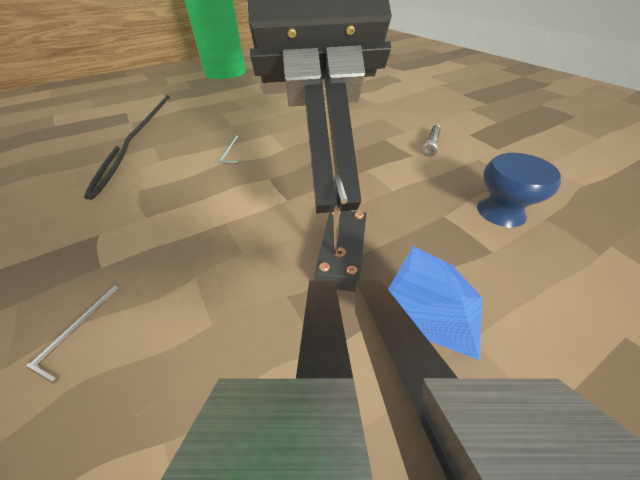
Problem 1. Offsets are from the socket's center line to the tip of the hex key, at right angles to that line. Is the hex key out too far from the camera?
No
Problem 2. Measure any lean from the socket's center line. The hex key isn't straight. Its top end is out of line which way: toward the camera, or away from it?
away
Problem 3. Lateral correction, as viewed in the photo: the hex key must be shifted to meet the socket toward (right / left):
Right
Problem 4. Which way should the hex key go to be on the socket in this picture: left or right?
right
